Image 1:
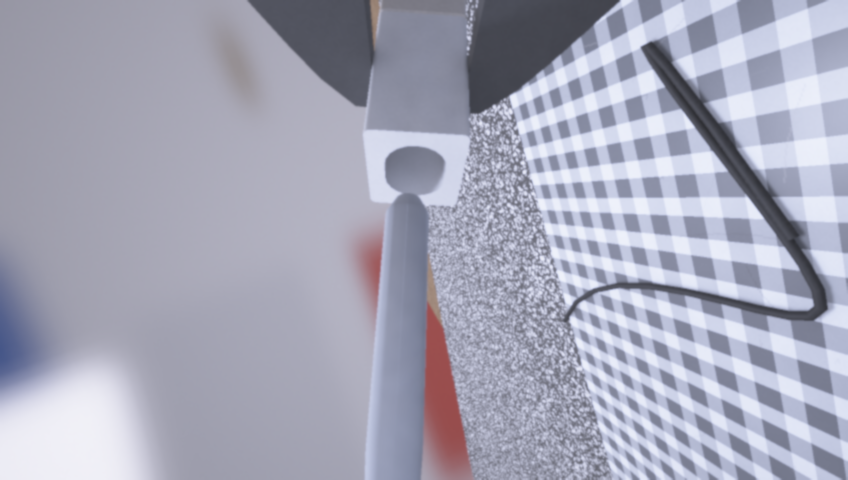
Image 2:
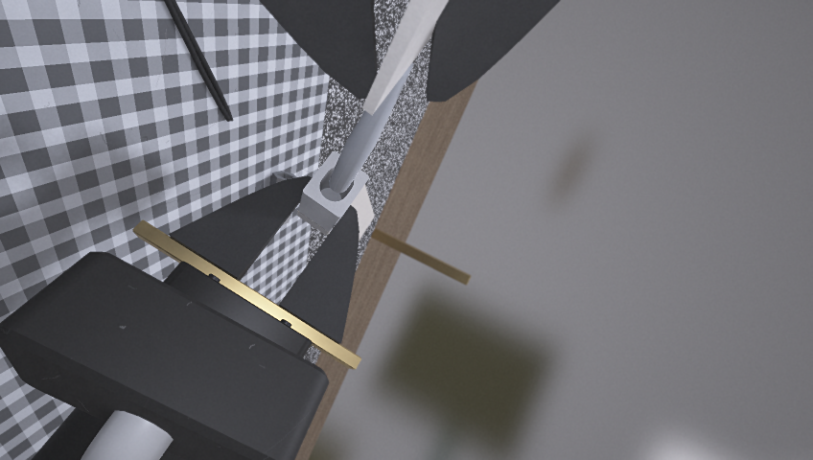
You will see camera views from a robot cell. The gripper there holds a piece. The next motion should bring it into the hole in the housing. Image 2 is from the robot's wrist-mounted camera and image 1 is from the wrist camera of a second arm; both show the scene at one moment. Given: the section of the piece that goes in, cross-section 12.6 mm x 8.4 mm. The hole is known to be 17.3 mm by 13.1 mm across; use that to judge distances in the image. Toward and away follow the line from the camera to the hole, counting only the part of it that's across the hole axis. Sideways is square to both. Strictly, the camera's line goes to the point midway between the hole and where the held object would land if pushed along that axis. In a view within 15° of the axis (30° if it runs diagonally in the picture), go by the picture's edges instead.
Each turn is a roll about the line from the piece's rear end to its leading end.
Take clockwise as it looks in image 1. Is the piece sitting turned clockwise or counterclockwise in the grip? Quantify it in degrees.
Clockwise, 31 deg
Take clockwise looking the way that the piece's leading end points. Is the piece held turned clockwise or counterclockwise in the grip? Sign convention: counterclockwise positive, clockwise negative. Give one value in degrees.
-31
